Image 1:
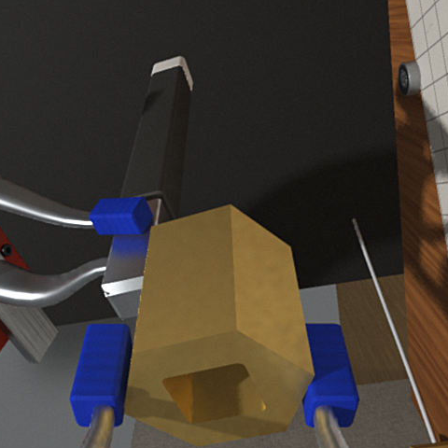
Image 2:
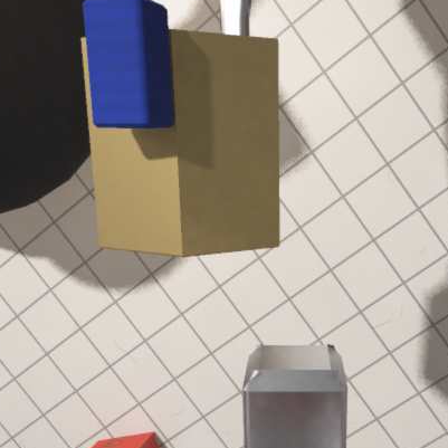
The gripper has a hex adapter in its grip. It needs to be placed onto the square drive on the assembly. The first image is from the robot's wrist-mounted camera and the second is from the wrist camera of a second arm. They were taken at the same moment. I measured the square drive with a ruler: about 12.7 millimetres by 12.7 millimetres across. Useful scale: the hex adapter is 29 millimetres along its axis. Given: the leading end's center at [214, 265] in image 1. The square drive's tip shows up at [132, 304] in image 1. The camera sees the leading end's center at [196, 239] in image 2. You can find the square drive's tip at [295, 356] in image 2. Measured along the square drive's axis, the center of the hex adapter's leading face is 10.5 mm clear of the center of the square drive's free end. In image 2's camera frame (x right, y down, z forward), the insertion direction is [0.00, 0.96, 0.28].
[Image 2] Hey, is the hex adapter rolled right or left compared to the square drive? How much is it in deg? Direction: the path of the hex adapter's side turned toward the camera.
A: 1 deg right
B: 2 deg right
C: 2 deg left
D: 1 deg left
B
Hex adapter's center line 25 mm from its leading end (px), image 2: [189, 76]
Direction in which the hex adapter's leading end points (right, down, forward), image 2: [0.00, 0.96, 0.27]
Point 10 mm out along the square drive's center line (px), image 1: [126, 336]
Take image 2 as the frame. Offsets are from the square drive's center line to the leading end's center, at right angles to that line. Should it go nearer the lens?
Yes
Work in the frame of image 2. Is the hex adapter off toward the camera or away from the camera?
away from the camera
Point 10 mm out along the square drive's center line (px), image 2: [295, 280]
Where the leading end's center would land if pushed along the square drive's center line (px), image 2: [199, 301]
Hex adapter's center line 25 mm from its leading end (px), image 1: [214, 371]
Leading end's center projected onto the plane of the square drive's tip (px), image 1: [214, 231]
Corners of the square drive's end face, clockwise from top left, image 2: [256, 342], [333, 342], [338, 372], [251, 372]
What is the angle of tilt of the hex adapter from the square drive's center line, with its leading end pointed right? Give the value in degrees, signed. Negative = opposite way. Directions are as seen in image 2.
0
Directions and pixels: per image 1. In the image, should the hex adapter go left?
Yes
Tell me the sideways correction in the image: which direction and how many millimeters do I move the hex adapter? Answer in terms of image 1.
Left, 16.9 mm
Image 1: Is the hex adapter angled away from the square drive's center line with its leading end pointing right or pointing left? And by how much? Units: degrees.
Left, 1 deg
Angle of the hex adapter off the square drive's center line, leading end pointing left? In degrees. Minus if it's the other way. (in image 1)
1
